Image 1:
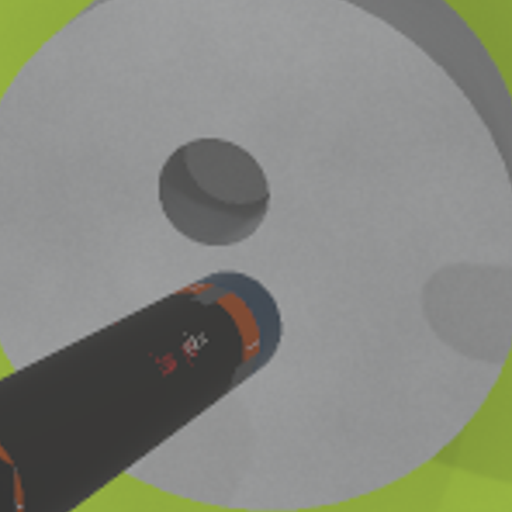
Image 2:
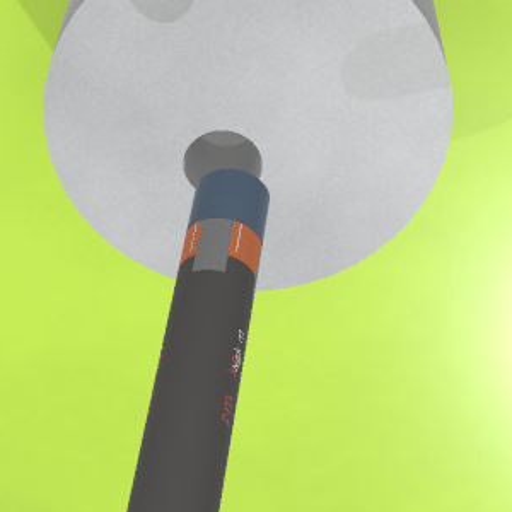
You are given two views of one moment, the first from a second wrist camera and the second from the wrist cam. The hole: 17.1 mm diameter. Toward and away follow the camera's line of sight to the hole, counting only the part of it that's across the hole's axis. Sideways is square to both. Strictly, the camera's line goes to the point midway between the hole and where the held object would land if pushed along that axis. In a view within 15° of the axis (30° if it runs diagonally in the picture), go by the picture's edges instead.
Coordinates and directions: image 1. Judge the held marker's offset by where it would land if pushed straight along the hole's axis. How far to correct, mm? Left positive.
11 mm
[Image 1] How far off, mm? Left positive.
-11 mm
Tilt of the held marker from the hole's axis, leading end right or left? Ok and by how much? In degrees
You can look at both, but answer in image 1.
right, 10.0°
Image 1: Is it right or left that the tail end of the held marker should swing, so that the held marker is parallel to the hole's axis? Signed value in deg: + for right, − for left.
10.0
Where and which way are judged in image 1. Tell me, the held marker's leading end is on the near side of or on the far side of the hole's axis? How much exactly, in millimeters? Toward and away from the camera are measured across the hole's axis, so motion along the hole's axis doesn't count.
far side, 6 mm
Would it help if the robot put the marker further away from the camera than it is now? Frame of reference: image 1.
No
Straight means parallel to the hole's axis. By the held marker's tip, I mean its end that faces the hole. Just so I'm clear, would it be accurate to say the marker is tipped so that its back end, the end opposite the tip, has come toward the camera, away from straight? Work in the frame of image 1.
Yes
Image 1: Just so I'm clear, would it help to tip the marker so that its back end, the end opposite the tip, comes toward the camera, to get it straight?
No
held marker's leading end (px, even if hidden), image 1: (232, 322)
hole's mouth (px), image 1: (213, 192)
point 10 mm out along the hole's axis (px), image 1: (201, 213)
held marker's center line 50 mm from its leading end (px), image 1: (119, 392)
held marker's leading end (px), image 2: (233, 192)
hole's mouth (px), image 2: (222, 165)
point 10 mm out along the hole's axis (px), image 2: (220, 192)
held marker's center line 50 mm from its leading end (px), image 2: (191, 412)
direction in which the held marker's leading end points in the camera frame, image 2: [0.16, -0.83, 0.53]
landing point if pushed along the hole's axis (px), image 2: (237, 116)
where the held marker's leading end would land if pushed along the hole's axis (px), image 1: (261, 256)
